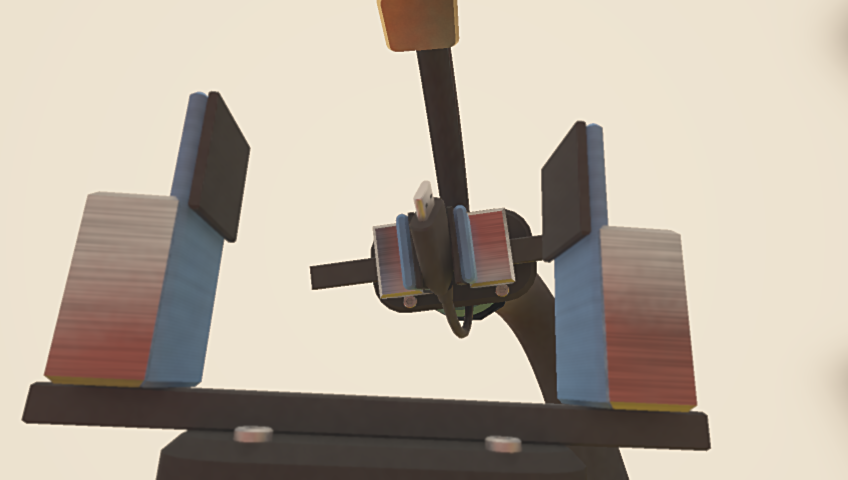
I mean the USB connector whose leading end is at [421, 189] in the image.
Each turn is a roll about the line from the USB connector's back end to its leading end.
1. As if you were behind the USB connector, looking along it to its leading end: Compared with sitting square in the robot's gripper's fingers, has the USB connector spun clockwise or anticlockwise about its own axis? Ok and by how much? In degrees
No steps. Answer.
18 deg anticlockwise

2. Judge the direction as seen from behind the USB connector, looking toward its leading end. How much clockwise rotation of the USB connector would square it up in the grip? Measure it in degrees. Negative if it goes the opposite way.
+18
